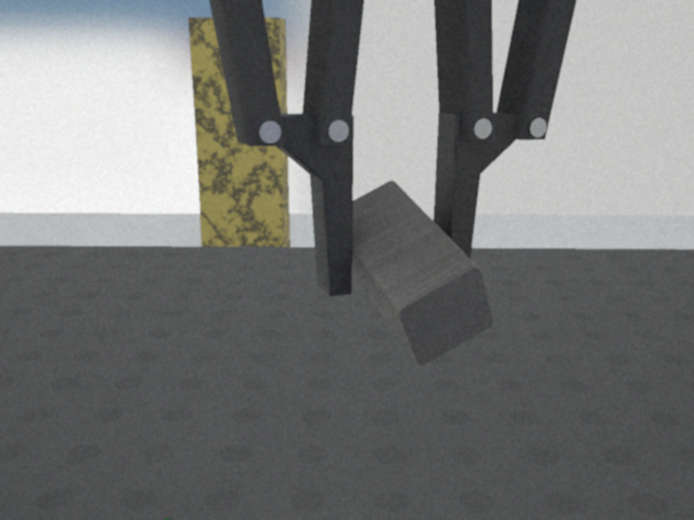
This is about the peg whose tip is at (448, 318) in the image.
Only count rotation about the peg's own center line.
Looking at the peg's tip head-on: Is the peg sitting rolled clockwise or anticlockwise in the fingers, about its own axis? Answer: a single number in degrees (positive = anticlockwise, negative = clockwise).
27

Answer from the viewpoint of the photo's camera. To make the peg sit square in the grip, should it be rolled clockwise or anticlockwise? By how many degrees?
27° clockwise

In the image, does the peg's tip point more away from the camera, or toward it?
toward

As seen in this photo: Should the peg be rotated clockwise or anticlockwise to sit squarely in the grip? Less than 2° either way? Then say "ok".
clockwise

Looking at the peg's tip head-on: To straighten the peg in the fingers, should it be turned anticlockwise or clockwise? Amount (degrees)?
27° clockwise
